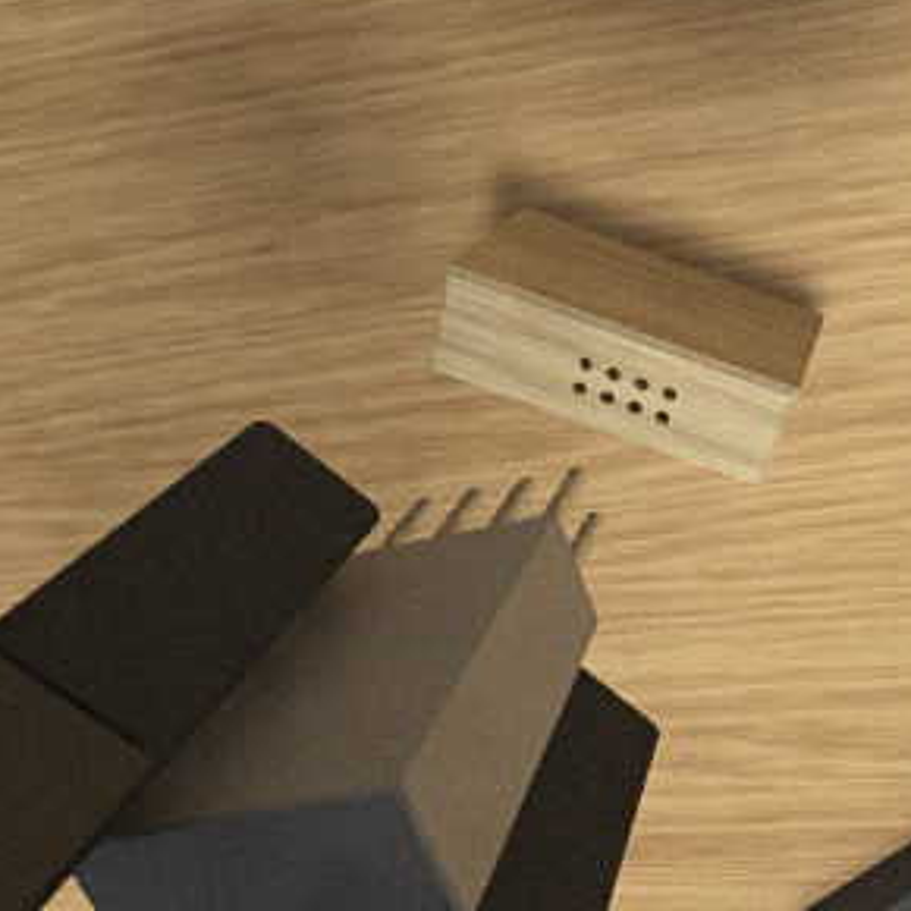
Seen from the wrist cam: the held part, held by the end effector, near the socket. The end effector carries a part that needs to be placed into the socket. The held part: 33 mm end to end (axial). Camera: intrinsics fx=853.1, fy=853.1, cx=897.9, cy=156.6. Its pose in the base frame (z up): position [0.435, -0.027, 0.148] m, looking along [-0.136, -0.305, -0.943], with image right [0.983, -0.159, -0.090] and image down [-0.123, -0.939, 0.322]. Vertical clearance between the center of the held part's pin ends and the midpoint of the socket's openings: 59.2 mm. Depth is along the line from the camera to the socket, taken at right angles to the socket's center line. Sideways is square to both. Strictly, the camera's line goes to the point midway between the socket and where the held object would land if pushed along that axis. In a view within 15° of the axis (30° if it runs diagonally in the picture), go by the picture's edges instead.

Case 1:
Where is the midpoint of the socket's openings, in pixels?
(623, 391)

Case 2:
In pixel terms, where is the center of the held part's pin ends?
(510, 513)

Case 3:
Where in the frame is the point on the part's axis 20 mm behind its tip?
(390, 695)

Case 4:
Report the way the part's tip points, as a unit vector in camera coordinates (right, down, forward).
[0.00, -0.26, 0.97]

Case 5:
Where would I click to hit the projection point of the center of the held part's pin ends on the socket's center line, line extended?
(407, 710)

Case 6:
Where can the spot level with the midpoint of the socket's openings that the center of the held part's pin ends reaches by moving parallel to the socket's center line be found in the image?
(700, 251)

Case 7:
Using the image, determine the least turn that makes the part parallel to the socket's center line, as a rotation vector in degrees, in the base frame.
[3, -6, 0]

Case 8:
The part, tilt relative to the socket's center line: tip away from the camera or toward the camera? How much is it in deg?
Away, 6°

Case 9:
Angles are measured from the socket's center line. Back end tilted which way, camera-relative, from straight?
Toward the camera.

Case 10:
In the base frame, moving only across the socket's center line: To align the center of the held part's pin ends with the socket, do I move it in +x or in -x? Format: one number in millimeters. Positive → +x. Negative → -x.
-19.9

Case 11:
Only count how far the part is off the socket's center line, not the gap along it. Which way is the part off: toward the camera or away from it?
Toward the camera, 31.4 mm.

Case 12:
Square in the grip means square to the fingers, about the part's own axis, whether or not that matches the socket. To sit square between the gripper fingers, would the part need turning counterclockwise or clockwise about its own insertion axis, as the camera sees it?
Counterclockwise

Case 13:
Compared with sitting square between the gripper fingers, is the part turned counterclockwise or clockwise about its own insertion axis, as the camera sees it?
Clockwise

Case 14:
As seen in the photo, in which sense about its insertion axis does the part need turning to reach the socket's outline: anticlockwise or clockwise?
clockwise

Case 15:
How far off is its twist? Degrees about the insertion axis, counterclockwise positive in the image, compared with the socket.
+33

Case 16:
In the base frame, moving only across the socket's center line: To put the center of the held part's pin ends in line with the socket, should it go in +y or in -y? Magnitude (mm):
-y, 24.5 mm

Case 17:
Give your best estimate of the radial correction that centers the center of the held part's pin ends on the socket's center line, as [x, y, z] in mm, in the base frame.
[-19.9, -24.5, 0.0]

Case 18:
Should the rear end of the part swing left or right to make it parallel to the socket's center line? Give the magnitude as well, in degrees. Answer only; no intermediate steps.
Left, 2°

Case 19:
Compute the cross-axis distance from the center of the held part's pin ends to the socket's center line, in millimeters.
31.6 mm
